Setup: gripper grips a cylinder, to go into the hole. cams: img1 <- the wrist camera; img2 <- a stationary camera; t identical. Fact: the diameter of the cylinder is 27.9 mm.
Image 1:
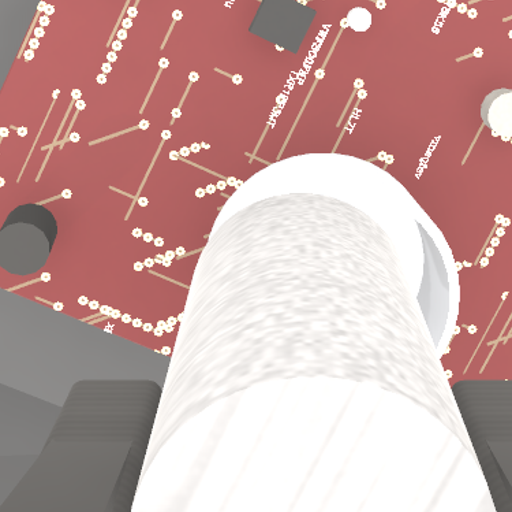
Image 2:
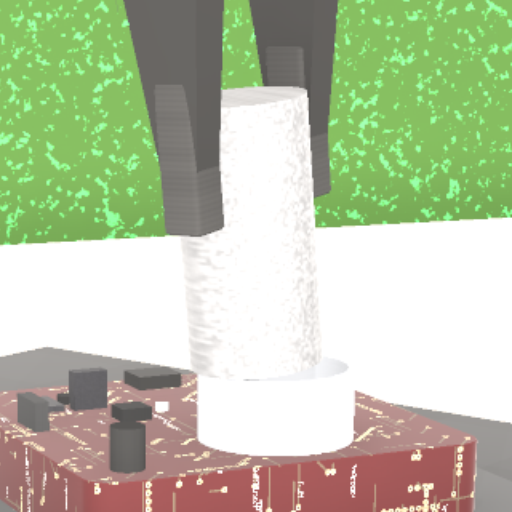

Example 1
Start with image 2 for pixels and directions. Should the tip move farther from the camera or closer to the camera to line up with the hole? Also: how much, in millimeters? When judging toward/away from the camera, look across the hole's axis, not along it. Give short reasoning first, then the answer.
Image 2: tip at [256, 361], hole at [276, 366]
Image 1: tip at [299, 298], hole at [335, 304]
Let g be the gap along the axis, d the offset away from image 2's camera, and s the offset to the right in image 2
s ≈ -4.2 mm
In image 2 it looks 1.0 mm out along the axis: 0.98 g + 0.2 d = 1.0
In image 1 it looks -4.0 mm across the axis (right is positive): 0.97 d + 0.26 s = -4.0
Solving: g = 1.6 mm, d = -3.0 mm
So: 3.0 mm farther
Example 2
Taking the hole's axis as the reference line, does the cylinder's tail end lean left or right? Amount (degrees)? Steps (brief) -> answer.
Tip at [256, 361]
50 mm back along its center line: [239, 121]
If it were straight, that would be at [260, 119]
The difference has a component of 20.7 px left
At about 4.96 px/mm, that's 20.7 / 4.96 = 4.2 mm
Its tail end leans asin(4.2 / 50) = 5° that way, so its tip points right
So: 5° left
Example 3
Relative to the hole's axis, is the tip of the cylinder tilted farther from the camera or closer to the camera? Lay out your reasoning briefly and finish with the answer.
If it were straight, the cylinder would be seen about 79° from end-on
It's seen about 75° from end-on
Its tail end leans 79 - 75 = 4° closer to the camera, so its tip points farther from the camera
So: Farther
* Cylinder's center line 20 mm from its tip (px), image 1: [303, 362]
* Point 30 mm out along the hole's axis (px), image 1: [381, 415]
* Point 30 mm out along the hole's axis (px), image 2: [279, 223]
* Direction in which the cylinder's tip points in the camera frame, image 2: [0.10, 0.94, 0.34]
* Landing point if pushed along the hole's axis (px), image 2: [256, 368]
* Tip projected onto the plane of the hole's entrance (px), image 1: [298, 294]
